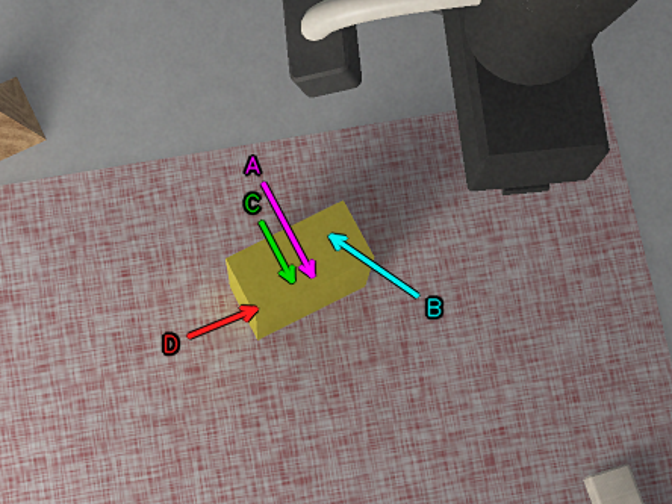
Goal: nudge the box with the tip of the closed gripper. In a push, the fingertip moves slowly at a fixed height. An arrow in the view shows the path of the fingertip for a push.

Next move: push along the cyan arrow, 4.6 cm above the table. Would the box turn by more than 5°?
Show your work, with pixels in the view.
The push goes from (416, 295) to (331, 236).
In the view, it goes mostly left.
The center of mass is at (298, 273).
The push's line passes above the center of mass.
Pushing left, above the center of mass, turns it counterclockwise.
Answer: Yes.
